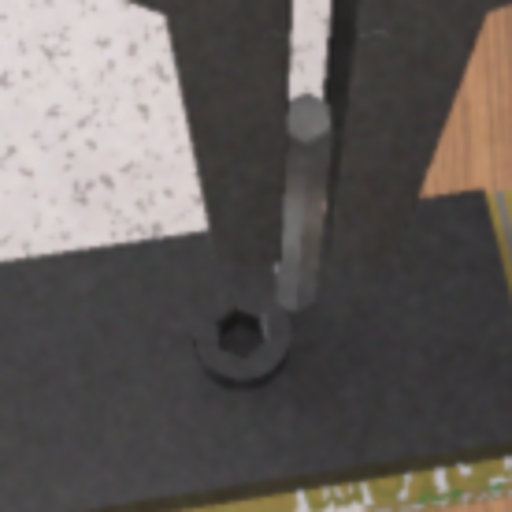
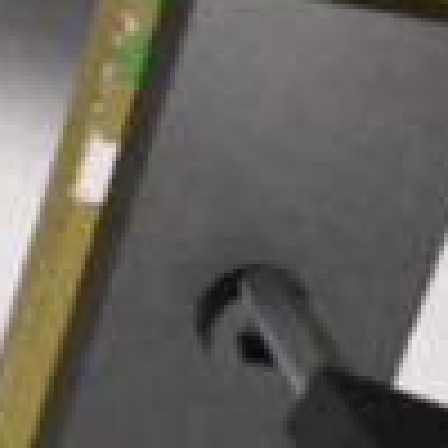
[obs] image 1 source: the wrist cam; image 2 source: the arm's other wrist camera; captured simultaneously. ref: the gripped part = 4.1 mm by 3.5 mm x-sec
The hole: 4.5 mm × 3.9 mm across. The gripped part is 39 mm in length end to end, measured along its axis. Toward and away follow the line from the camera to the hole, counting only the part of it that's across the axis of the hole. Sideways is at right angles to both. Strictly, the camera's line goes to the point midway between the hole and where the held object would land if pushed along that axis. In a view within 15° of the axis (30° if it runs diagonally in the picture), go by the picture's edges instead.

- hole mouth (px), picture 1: (242, 331)
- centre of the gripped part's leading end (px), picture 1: (295, 292)
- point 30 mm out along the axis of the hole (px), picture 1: (249, 210)
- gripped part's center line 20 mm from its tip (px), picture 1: (300, 212)
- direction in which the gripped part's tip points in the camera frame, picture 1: [0.02, 0.42, 0.91]
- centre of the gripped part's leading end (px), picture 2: (264, 284)
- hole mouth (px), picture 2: (267, 340)
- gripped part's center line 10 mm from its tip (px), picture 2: (306, 353)
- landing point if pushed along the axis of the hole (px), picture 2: (257, 274)
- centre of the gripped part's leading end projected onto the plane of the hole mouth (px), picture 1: (294, 298)
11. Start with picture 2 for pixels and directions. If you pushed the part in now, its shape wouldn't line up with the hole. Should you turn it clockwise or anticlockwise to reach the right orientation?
Turn it anticlockwise.
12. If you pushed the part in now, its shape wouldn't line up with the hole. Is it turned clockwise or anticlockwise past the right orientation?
It's turned clockwise past it.
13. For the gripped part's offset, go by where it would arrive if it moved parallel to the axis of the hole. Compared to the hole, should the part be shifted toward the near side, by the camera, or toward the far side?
Toward the far side, 5.4 mm.
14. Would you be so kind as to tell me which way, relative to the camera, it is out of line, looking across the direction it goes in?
Toward the camera
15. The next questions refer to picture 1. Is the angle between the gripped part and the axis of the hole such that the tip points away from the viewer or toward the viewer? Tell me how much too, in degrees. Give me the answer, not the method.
0 degrees
